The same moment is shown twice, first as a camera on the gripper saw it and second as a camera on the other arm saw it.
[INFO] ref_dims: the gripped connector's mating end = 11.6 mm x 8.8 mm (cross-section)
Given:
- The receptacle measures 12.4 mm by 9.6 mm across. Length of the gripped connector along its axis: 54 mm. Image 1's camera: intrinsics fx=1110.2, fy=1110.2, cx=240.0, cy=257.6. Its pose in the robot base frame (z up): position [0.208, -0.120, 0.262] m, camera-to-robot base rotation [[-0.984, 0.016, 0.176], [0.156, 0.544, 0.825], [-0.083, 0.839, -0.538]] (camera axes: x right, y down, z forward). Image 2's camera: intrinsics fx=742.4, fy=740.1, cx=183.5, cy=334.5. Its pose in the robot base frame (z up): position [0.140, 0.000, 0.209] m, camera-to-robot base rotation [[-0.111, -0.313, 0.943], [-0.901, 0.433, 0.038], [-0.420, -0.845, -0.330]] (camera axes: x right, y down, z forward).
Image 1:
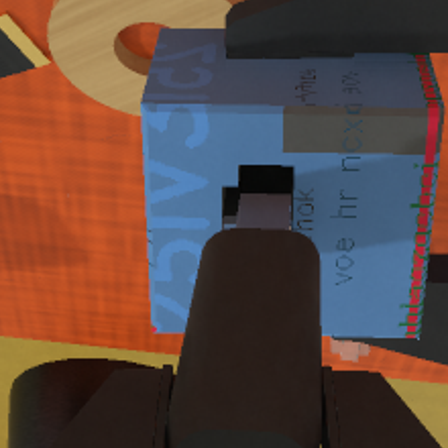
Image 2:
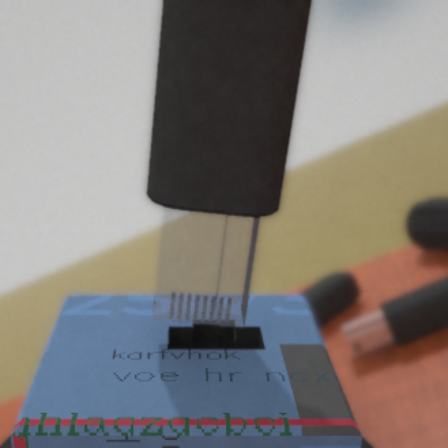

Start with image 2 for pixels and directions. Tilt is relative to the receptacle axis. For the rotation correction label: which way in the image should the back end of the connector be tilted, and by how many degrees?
Left, 6°
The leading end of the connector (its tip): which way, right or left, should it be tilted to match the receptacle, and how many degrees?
Right, 6°
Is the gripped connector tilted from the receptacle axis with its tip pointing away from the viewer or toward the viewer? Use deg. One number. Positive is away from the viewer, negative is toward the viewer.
-2
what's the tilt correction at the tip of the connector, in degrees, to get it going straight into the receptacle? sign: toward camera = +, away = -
-2°
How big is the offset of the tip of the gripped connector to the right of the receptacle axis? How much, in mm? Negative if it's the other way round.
-2
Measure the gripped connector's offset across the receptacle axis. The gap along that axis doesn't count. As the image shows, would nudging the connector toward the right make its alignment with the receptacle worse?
No
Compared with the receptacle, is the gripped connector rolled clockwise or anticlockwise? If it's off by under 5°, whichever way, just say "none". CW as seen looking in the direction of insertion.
none
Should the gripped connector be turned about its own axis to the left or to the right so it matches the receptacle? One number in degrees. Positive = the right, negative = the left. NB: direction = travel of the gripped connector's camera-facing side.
0
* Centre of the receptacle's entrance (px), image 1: (265, 206)
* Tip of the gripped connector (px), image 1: (265, 233)
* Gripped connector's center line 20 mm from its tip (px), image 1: (258, 305)
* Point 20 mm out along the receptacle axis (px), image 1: (263, 289)
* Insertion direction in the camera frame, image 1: [0.03, -0.54, 0.84]
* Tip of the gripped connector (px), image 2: (197, 315)
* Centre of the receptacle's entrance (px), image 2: (215, 337)
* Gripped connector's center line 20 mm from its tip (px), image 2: (216, 159)
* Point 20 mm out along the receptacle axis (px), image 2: (218, 186)
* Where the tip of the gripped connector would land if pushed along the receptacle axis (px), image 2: (197, 337)
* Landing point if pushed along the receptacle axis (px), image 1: (265, 221)
